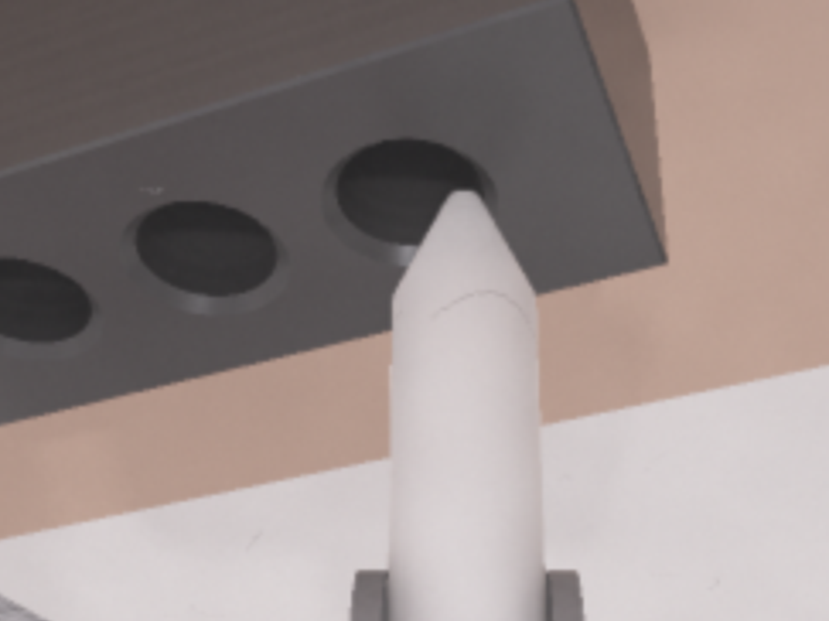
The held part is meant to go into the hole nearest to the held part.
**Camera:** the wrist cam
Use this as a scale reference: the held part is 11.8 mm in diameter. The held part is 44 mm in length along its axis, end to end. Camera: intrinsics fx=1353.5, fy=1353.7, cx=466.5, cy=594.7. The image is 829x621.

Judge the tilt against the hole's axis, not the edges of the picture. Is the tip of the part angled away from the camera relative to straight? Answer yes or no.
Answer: no
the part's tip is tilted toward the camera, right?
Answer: yes
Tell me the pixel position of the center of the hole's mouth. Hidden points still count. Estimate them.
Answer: (409, 205)
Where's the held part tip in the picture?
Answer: (463, 202)
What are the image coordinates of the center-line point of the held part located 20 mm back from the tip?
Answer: (465, 403)
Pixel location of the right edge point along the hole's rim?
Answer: (483, 207)
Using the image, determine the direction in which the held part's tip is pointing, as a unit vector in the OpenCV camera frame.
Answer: [-0.01, -0.92, 0.40]
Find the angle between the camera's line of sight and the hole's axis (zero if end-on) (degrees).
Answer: 47
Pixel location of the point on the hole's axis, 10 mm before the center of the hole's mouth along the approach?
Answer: (407, 297)
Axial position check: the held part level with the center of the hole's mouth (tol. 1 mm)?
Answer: yes
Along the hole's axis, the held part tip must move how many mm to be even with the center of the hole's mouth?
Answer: 0 mm
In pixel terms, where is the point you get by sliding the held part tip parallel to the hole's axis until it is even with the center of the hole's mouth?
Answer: (463, 200)
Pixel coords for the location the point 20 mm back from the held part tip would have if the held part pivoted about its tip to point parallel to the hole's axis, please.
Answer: (463, 394)
